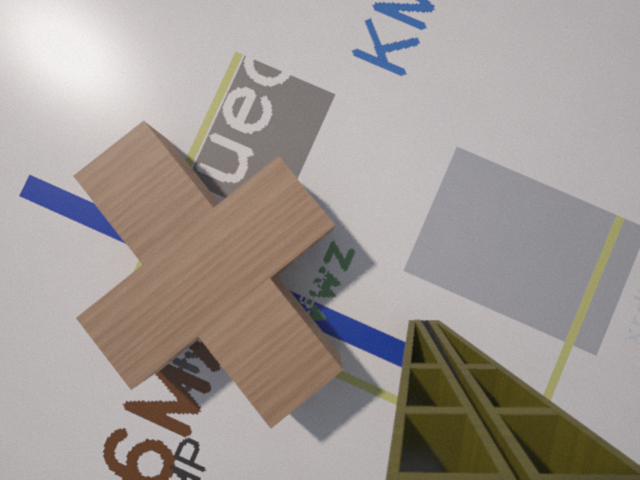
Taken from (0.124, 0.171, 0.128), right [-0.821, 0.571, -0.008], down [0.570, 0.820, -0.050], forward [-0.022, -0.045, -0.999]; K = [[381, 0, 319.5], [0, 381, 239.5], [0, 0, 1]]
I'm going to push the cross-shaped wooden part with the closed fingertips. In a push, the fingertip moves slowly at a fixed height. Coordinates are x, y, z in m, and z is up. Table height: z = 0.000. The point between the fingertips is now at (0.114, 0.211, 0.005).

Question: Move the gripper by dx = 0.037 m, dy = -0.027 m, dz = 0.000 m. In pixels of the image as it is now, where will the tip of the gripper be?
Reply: (275, 341)

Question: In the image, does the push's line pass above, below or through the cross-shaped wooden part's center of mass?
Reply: Below it

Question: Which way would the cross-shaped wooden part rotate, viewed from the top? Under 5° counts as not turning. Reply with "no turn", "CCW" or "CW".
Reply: CW

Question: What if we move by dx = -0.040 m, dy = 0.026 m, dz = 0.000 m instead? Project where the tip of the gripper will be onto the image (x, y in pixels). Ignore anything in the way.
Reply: (574, 341)

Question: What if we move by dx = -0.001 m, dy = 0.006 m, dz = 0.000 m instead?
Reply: (435, 359)

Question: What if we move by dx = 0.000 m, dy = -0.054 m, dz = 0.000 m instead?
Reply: (324, 205)

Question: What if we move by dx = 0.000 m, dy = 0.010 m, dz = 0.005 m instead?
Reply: (446, 376)
